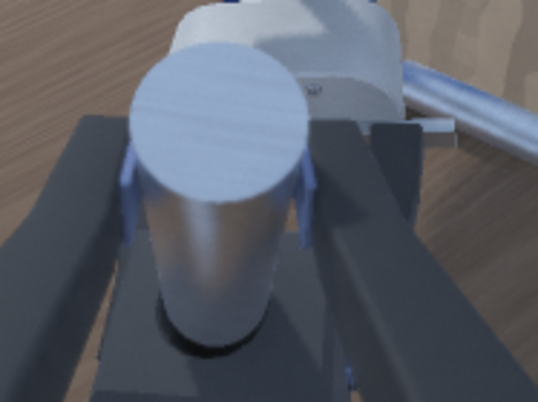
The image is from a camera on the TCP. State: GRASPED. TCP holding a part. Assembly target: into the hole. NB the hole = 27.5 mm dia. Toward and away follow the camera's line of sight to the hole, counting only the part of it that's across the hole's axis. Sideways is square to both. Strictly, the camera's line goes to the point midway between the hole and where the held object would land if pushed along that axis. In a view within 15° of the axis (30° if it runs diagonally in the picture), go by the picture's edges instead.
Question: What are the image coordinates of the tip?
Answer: (216, 288)
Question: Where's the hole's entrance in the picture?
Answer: (212, 302)
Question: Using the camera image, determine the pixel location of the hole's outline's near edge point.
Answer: (232, 350)
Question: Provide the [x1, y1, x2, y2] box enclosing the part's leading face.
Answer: [163, 236, 268, 345]
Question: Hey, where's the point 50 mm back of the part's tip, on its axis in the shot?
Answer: (217, 216)
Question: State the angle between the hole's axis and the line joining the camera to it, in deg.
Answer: 31.4°
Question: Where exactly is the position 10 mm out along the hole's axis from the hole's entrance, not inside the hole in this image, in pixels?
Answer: (203, 281)
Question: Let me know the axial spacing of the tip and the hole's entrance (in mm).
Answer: 6.0 mm
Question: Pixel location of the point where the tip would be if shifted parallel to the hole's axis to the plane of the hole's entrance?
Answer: (221, 301)
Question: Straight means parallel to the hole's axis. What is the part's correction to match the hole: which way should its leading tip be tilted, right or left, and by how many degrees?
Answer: Right, 6.1 degrees
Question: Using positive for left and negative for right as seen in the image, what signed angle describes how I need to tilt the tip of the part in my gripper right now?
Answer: -6.1°
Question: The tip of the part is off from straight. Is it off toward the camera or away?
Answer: away
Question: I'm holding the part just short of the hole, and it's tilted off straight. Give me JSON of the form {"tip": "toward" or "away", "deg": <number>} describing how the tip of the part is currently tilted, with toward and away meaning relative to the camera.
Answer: {"tip": "away", "deg": 18.4}
